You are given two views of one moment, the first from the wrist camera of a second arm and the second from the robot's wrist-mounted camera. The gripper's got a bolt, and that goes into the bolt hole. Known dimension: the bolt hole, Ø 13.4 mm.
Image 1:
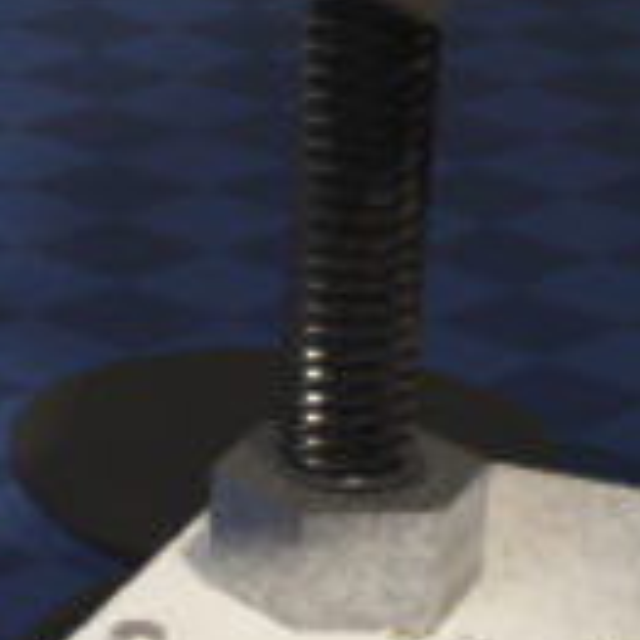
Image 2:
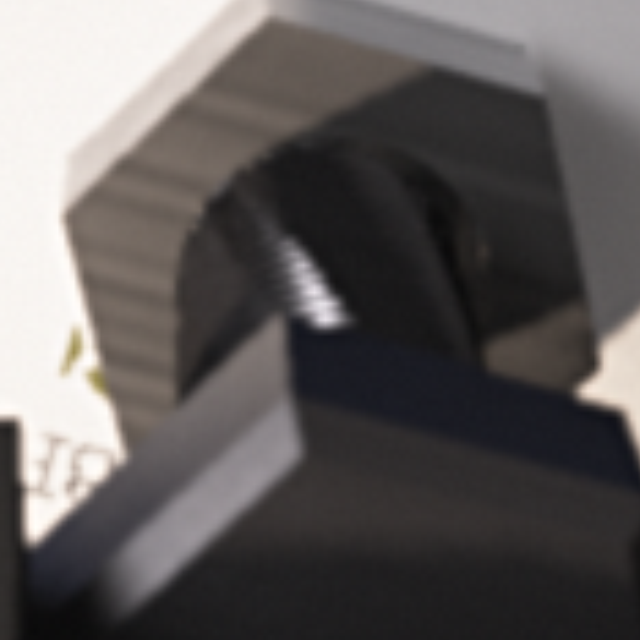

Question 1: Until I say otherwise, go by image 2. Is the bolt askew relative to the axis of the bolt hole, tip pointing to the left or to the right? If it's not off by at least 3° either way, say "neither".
neither
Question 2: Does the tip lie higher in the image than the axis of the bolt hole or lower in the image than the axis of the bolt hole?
Higher
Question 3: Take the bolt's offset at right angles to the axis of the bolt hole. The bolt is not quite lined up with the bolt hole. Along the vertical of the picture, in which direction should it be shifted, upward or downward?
Downward
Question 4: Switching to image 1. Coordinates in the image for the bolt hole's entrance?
(352, 464)
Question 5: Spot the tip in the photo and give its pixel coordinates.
(344, 465)
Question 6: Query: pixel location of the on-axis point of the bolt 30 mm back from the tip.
(364, 119)
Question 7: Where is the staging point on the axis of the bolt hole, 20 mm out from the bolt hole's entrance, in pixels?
(366, 237)
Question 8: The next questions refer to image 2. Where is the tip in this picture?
(317, 277)
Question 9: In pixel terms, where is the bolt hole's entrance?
(333, 292)
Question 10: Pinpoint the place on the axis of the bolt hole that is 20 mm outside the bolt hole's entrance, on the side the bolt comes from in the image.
(352, 431)
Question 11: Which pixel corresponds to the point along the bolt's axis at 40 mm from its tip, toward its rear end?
(356, 596)
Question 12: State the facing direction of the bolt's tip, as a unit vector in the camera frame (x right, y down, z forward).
[0.00, -0.38, 0.92]
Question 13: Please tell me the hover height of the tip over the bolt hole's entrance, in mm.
0.1 mm
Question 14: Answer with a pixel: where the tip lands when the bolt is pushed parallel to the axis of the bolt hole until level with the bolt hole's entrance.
(317, 276)
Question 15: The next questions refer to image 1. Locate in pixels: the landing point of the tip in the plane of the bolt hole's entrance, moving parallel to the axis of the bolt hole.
(343, 467)
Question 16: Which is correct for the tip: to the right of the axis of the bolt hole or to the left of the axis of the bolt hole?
Left
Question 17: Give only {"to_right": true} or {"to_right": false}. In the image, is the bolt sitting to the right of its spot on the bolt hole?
{"to_right": false}
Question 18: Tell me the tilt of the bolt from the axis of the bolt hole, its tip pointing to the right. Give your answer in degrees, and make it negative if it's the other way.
0
